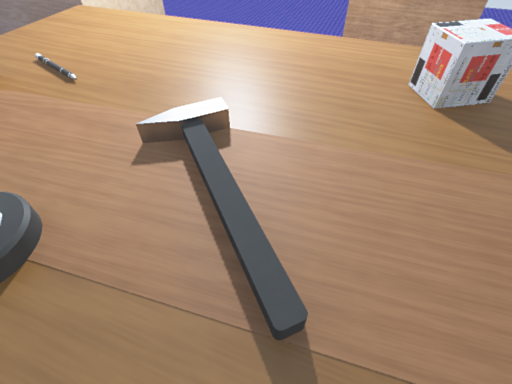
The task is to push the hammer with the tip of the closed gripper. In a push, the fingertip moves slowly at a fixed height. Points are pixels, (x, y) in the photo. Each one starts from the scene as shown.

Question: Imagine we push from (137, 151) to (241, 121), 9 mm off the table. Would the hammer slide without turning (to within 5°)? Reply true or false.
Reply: false

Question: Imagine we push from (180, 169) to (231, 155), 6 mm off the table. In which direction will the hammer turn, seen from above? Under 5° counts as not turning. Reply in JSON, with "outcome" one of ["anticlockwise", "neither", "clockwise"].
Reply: {"outcome": "anticlockwise"}

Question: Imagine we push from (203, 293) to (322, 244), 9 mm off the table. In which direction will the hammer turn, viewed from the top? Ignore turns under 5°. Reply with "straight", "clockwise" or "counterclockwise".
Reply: counterclockwise

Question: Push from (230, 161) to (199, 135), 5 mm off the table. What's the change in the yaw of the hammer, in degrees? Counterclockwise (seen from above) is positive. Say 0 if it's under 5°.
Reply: -20

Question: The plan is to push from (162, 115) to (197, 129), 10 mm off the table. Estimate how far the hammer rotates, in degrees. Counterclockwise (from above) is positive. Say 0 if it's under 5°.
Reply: 0

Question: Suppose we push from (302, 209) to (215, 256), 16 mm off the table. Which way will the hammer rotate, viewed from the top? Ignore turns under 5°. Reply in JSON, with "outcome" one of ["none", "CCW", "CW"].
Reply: {"outcome": "CW"}

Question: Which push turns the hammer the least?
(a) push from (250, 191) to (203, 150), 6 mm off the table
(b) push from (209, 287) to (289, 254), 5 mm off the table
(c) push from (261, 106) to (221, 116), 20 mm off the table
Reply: (c)
